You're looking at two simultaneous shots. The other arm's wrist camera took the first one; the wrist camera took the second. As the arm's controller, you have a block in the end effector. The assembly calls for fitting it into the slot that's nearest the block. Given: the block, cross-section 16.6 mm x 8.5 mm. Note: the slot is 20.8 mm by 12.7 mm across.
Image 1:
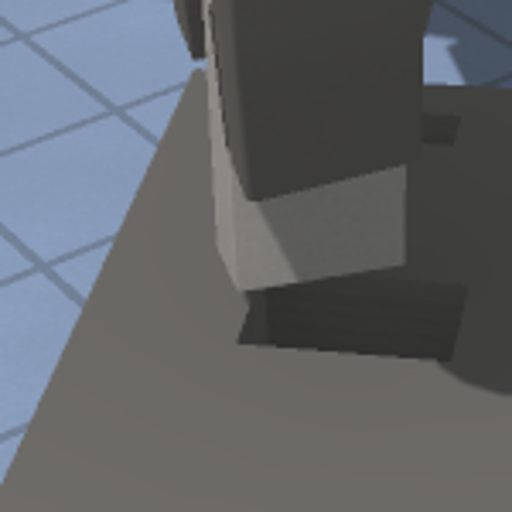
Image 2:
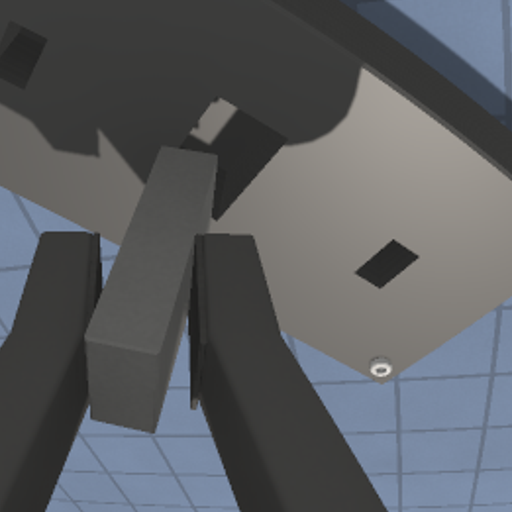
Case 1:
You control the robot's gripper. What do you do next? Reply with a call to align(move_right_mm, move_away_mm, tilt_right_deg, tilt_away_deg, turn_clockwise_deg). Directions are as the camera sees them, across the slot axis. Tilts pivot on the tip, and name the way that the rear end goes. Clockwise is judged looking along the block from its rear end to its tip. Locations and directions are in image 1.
align(4.0, -3.0, -1, -3, 26)
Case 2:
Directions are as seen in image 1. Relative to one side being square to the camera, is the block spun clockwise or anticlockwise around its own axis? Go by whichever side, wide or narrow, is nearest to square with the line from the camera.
anticlockwise
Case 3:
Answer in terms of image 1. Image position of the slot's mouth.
(354, 313)
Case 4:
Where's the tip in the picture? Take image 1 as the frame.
(310, 258)
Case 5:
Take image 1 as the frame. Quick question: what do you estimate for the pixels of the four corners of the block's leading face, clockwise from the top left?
(217, 250), (379, 223), (405, 266), (237, 295)
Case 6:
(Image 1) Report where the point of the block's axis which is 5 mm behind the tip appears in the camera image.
(309, 214)
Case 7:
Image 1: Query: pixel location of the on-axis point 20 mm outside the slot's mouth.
(348, 137)
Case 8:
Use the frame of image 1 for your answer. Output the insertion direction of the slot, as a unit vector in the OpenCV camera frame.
[0.04, 0.77, 0.64]
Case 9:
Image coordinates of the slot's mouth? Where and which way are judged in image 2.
(217, 162)
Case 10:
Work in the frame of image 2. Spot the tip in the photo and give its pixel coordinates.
(186, 193)
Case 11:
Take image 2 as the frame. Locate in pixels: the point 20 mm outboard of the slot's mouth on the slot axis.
(198, 250)
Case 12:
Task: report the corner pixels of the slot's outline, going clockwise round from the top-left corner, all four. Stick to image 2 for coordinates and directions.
(216, 95), (288, 139), (217, 221), (151, 185)
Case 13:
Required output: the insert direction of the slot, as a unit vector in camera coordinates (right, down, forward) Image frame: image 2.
[0.21, -0.75, 0.63]
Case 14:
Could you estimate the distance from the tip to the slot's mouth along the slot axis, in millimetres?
5 mm
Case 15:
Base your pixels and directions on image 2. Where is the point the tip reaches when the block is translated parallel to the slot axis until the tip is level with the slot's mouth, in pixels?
(191, 175)
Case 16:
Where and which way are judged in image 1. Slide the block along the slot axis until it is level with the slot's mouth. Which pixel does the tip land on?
(312, 297)
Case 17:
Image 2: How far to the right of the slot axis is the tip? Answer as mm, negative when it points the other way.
-4
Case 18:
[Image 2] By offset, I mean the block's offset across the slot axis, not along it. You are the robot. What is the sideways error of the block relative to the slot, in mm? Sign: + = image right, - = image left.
-4 mm
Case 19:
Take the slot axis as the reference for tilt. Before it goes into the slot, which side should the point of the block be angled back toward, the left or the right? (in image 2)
It should be angled back toward the left.
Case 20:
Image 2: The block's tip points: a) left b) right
b
